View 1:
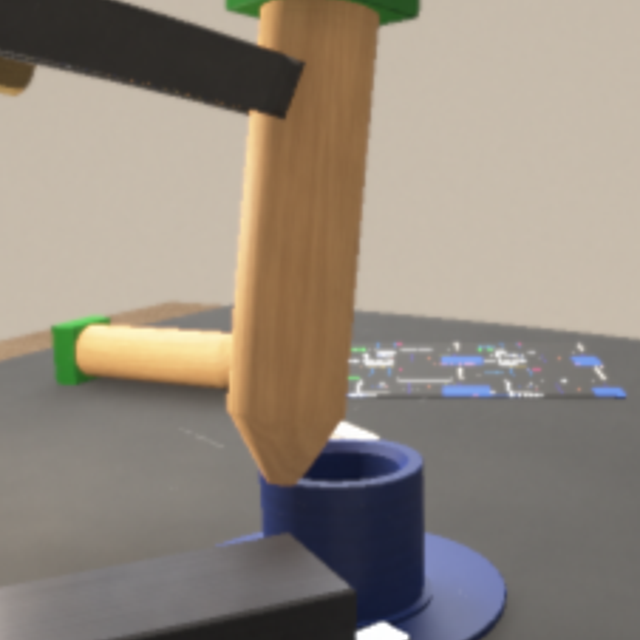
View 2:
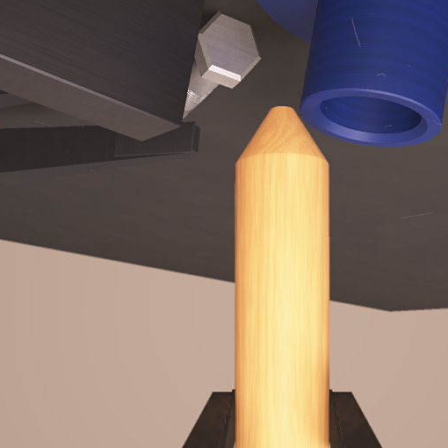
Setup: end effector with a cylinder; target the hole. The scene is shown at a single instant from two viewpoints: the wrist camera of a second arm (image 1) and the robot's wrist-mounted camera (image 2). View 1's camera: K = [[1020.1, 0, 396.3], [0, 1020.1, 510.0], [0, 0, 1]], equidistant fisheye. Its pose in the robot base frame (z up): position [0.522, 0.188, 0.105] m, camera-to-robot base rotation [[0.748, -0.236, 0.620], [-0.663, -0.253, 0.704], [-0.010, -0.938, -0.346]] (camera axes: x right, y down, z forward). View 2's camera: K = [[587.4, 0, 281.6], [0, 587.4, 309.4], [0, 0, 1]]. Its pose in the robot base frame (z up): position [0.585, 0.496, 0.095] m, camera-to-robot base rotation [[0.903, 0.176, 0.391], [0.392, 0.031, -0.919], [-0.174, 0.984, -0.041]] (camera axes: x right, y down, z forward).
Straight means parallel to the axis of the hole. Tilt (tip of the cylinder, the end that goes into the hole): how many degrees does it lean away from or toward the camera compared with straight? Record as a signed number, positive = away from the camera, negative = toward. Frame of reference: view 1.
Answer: -8.0°
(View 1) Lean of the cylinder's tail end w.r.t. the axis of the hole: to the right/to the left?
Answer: right
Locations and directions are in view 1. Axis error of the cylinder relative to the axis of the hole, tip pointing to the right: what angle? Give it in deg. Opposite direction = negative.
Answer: -6.1
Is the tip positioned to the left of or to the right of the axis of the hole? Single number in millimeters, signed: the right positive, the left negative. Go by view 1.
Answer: -13.0
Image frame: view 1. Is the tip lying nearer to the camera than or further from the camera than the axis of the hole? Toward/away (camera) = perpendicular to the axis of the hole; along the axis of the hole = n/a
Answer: nearer
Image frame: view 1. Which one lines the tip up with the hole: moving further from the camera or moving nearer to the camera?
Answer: further
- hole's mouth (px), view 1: (341, 460)
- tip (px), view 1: (282, 482)
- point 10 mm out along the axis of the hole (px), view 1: (340, 417)
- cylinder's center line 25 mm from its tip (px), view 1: (290, 362)
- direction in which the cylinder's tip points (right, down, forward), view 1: [-0.08, 0.98, 0.20]
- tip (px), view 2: (282, 110)
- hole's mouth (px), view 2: (368, 121)
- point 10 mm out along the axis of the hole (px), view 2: (362, 158)
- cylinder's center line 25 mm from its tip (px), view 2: (282, 206)
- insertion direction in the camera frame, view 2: [0.17, -0.98, 0.04]
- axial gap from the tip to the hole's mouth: 1.7 mm
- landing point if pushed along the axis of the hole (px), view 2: (283, 104)
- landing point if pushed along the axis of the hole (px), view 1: (282, 489)
